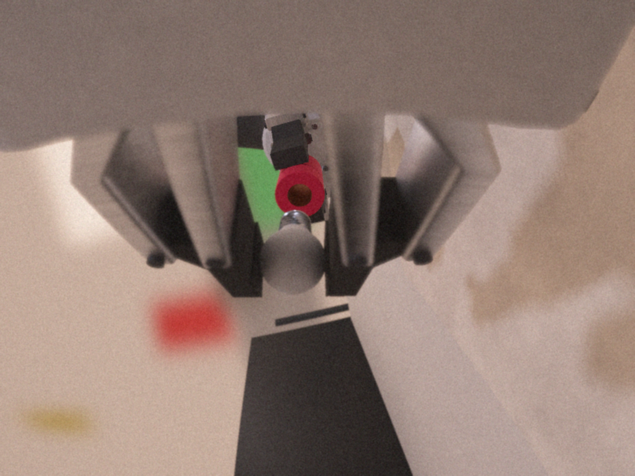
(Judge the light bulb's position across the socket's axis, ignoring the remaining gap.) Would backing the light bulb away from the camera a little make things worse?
No
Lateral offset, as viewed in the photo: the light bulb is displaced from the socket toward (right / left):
Left
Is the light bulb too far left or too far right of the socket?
left
